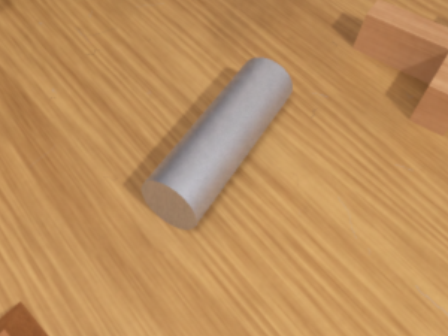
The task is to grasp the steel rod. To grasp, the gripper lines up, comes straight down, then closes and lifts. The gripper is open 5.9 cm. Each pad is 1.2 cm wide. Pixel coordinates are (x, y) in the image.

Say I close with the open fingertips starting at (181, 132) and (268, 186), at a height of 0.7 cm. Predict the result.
It's held firmly, and lifts cleanly.
